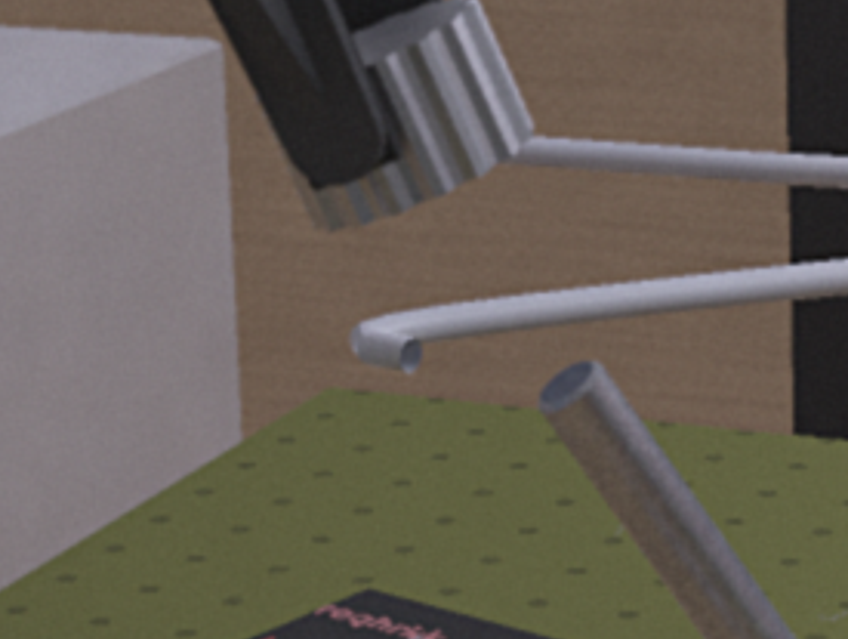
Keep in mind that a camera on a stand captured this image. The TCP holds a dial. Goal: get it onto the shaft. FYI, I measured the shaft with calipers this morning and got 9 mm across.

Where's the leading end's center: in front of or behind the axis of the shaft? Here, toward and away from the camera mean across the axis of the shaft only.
Behind
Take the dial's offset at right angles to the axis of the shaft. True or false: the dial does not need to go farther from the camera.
True
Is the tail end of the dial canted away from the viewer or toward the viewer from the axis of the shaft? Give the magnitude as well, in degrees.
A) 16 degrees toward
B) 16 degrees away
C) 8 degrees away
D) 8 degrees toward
C
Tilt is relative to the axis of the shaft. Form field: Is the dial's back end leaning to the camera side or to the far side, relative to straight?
The back end leans 8° to the far side.
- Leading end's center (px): (424, 178)
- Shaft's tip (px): (566, 381)
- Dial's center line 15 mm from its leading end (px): (371, 60)
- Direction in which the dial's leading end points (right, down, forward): [0.40, 0.90, 0.14]
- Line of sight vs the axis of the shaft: 68 degrees
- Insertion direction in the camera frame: [0.55, 0.79, 0.28]
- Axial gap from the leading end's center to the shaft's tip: 30 mm
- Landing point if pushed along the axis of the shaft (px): (563, 372)
